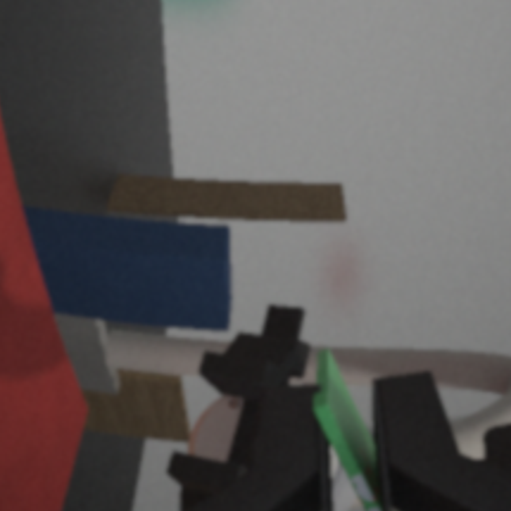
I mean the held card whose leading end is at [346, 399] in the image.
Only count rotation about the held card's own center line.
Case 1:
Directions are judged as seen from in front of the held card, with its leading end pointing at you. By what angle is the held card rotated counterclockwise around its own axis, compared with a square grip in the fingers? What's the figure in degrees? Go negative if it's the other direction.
-18
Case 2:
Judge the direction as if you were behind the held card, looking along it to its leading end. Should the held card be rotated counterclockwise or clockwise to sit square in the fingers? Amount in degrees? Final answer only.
clockwise, 18°
